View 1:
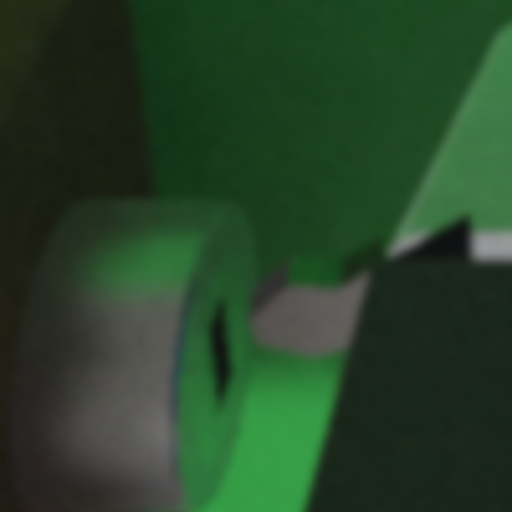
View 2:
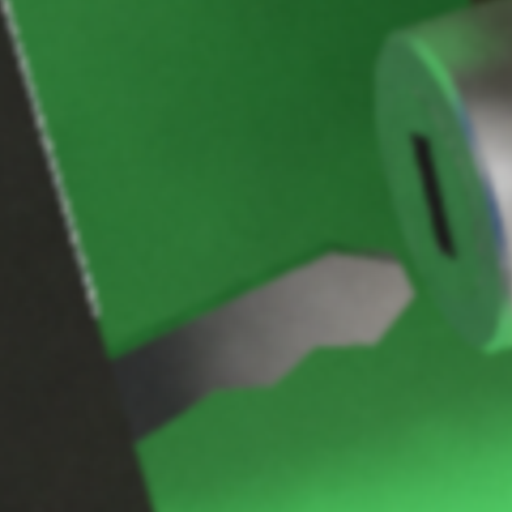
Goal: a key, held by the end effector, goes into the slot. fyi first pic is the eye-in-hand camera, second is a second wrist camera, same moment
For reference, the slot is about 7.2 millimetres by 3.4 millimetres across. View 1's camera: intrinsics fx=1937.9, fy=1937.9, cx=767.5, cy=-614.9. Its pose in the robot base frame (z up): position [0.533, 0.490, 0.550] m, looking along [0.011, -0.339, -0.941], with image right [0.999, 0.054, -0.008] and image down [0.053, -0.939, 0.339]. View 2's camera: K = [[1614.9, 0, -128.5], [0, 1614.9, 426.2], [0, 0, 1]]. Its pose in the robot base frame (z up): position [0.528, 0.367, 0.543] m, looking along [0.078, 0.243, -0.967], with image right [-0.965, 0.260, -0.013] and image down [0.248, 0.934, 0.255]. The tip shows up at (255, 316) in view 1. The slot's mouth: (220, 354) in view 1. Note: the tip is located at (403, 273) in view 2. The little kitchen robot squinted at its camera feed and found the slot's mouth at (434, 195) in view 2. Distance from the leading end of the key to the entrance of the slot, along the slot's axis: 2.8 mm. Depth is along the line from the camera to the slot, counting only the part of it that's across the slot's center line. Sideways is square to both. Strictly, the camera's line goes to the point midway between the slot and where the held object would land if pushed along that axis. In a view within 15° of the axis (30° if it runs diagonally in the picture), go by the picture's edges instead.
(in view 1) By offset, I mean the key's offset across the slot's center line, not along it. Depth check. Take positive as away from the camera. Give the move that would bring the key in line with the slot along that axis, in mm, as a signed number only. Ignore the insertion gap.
+2.9
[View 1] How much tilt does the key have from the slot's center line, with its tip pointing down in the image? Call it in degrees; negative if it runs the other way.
+15.2
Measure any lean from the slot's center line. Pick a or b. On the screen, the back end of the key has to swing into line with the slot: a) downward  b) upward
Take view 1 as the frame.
a
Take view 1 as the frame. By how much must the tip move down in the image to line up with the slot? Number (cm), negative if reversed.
+0.22
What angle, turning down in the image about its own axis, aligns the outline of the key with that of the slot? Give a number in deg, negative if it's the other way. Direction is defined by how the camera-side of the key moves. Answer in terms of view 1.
+2.3
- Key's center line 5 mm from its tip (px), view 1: (330, 294)
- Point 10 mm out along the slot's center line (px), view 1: (371, 354)
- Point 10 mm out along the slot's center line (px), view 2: (260, 250)
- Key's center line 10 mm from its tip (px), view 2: (239, 349)
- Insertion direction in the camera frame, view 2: [0.95, -0.30, -0.09]
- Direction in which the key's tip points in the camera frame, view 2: [0.85, -0.42, -0.31]
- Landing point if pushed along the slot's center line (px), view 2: (451, 258)
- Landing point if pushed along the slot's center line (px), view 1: (212, 316)
